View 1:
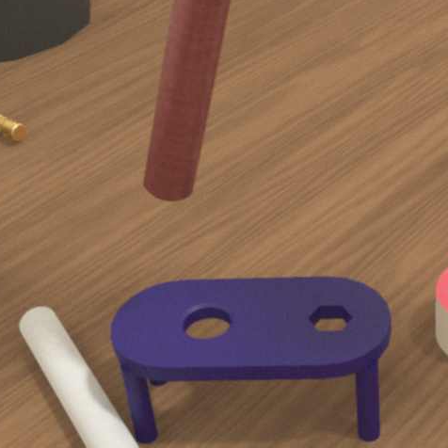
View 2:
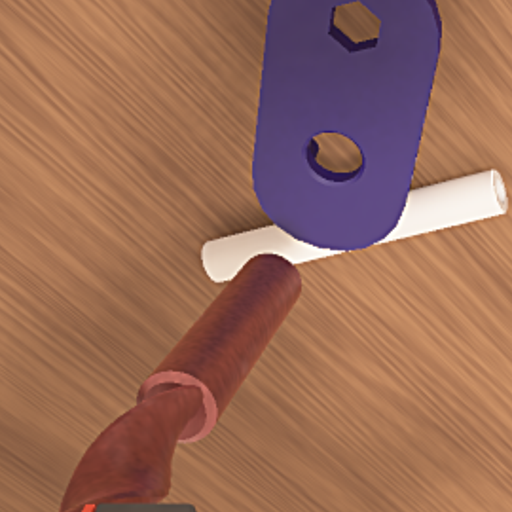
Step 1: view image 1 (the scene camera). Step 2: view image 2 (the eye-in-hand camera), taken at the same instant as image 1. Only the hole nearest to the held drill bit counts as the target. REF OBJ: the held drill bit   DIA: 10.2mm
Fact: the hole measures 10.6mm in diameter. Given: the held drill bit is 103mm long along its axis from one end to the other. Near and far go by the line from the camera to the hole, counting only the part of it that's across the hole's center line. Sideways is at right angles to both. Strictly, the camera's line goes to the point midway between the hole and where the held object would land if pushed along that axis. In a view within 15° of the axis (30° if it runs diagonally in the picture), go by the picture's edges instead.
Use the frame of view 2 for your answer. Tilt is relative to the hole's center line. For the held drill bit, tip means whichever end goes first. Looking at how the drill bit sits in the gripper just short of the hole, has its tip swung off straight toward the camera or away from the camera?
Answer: Its tip has swung 15.6° away from the camera.
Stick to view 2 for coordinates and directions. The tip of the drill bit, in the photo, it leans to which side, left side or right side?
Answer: right
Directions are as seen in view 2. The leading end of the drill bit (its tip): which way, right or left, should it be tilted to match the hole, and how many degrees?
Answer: Left, 5.7°
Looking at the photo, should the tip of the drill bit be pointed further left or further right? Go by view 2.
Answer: It should be pointed further left.
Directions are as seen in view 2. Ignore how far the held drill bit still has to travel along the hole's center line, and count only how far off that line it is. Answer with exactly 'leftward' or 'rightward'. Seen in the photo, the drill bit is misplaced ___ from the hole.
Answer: leftward
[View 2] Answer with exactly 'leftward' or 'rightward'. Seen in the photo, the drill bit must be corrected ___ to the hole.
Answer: rightward
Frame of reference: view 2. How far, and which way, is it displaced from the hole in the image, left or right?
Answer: 1 mm left
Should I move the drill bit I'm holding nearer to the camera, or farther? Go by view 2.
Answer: I should move it nearer.
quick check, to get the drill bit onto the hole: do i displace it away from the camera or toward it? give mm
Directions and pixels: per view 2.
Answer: toward the camera, 5 mm
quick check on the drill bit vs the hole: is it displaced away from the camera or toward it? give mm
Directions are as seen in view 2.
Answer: away from the camera, 5 mm
